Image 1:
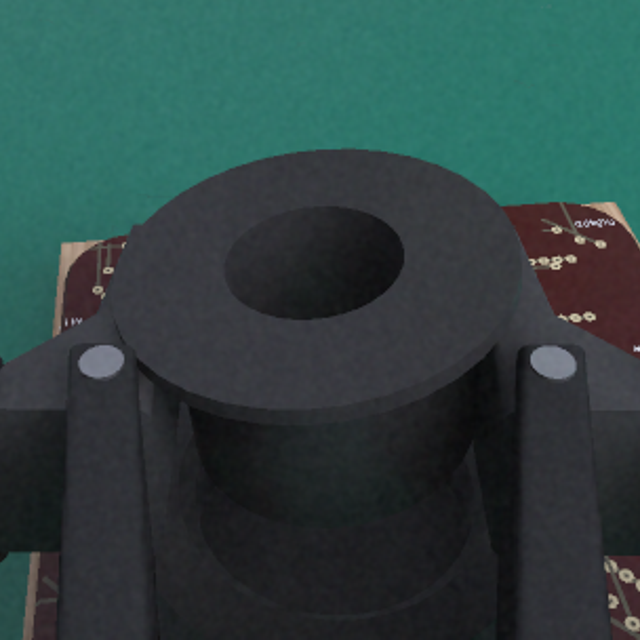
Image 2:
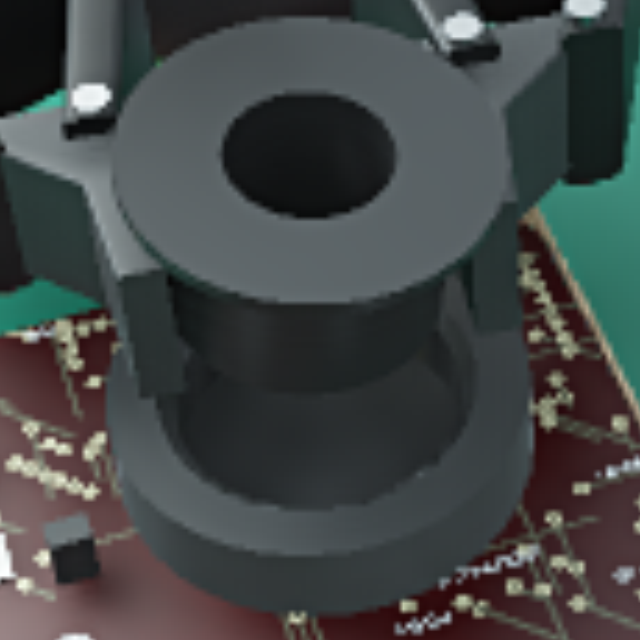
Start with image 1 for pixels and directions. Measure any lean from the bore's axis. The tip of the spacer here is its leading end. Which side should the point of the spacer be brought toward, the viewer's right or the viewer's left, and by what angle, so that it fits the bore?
The viewer's left, 6°

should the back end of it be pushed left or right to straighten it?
right

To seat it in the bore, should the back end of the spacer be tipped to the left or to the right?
right

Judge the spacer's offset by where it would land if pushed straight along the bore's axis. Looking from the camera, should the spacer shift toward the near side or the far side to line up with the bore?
Far side

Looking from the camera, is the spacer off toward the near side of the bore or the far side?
Near side

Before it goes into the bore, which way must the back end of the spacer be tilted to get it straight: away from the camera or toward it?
The back end must be tilted 2° toward the camera.

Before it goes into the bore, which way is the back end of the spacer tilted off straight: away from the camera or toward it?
The back end is tilted 2° away from the camera.
